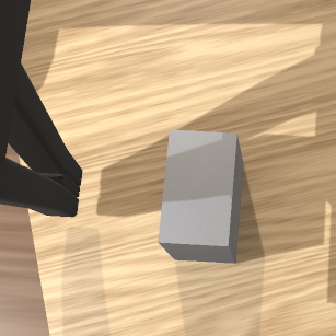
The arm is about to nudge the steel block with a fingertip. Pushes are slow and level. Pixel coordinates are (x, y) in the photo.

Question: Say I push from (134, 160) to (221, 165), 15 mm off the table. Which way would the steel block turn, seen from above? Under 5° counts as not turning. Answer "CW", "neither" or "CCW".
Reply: CW
